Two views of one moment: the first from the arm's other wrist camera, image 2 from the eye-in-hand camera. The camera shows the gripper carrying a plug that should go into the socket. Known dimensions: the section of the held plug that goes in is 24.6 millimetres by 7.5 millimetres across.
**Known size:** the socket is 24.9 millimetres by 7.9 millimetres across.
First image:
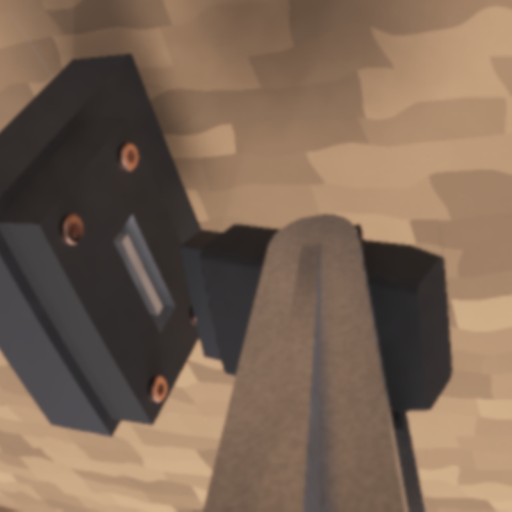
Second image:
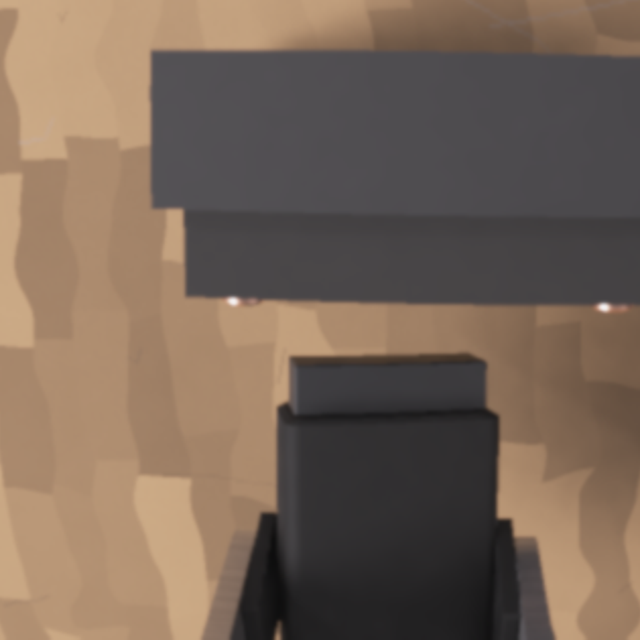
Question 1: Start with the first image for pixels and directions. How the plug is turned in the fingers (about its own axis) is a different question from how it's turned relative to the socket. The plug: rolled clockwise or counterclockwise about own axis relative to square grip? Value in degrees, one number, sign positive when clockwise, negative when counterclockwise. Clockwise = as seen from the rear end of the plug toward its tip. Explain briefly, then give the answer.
Across its tip, its midline runs from (190, 237) to (213, 347)
Square in the fingers, that would run from (180, 246) to (222, 337)
So it's rolled about 15° clockwise
Answer: 15
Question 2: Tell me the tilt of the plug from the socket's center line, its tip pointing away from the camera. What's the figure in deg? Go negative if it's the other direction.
7
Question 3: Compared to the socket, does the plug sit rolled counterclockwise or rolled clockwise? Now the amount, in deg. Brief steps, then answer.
Across its tip, its midline runs from (190, 237) to (213, 347)
Matched to the socket, that would run from (180, 246) to (222, 337)
So it's rolled about 15° clockwise
Answer: clockwise, 15°
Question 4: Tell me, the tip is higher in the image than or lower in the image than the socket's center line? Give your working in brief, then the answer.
Tip at (202, 294), socket at (146, 275)
Gap along the axis ≈ 12.0 mm
Pushed straight in, it lands at (150, 291)
Its miss has a component of 14.8 px down in the image
Scale that way ≈ 5.0 px/mm
Offset = 14.8 / 5.0 = 3.0 mm
Answer: lower
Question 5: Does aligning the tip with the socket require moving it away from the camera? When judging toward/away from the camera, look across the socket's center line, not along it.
no
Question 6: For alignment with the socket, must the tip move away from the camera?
no
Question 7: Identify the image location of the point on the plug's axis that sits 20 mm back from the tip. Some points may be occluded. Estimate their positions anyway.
(290, 311)
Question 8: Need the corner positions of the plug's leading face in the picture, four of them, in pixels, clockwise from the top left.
(178, 245), (202, 228), (224, 337), (202, 357)
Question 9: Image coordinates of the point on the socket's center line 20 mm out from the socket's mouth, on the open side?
(235, 280)
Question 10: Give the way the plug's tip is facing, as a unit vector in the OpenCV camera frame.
[-0.88, -0.02, 0.47]
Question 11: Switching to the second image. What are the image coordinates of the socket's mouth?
(414, 267)
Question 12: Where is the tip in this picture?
(386, 358)
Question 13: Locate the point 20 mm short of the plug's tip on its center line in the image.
(385, 507)
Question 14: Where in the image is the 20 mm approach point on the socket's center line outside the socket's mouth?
(412, 414)
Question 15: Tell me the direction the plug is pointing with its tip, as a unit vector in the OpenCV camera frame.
[0.01, -1.00, 0.07]
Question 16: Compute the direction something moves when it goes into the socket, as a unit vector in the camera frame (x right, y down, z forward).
[0.02, -1.00, -0.10]
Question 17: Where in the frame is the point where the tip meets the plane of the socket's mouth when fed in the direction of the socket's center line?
(387, 268)
